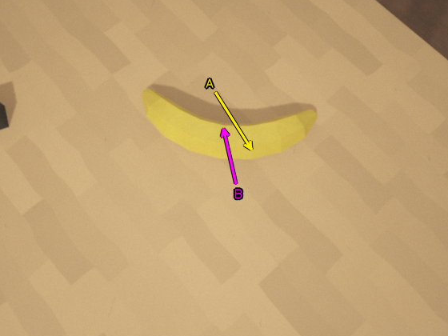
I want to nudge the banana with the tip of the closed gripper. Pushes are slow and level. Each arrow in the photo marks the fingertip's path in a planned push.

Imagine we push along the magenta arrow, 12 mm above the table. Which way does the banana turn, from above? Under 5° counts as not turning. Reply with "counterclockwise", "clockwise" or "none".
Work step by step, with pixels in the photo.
The push goes from (235, 183) to (223, 129).
In the photo, it goes mostly up.
The center of mass is at (224, 130).
The push's line passes through the center of mass.
Pushing up, through the center of mass, slides it with almost no turn.
Answer: none
